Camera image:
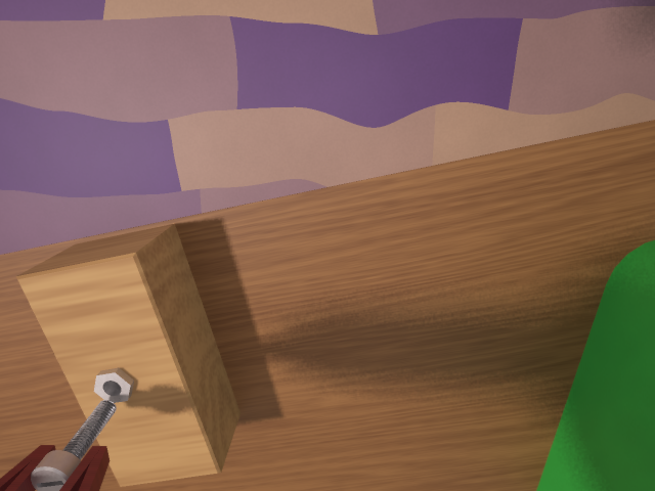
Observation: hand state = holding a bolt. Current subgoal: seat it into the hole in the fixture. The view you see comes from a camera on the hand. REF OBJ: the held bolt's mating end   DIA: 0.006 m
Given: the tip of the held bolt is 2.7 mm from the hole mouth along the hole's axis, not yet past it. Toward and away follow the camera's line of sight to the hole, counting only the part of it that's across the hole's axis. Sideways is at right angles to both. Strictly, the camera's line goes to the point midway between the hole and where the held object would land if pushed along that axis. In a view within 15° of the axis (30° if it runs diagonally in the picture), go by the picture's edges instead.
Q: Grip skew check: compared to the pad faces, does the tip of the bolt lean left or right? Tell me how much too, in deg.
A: 2 degrees right
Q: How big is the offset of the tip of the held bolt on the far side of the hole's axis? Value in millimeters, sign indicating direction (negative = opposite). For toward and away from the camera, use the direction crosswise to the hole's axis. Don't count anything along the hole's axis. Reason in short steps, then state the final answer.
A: Tip at [108, 406], hole at [112, 388]
Gap along the axis ≈ 2.7 mm
Pushed straight in, it lands at [112, 400]
Its miss has a component of 10.4 px farther from the camera
Scale that way ≈ 2.34 px/mm
Offset = 10.4 / 2.34 = 4.4 mm
Answer: 4.4
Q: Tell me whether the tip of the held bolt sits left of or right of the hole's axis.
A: Right
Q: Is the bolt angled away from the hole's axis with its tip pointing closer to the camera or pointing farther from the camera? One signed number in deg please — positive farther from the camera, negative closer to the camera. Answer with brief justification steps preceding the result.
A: If it were straight, the bolt would be seen about 48° from end-on
It's seen about 50° from end-on
Its rear end leans 50 - 48 = 2° farther from the camera, so its tip points closer to the camera
Answer: -2
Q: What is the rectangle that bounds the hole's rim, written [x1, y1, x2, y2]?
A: [102, 380, 121, 396]
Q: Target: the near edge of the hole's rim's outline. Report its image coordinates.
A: [116, 382]
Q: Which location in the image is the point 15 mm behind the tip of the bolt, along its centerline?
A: [81, 442]
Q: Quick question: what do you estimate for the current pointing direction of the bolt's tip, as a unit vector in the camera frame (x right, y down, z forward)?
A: [0.05, -0.36, 0.93]
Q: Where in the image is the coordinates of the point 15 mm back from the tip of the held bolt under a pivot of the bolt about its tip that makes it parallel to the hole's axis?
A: [82, 440]
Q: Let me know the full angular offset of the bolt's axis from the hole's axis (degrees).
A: 2
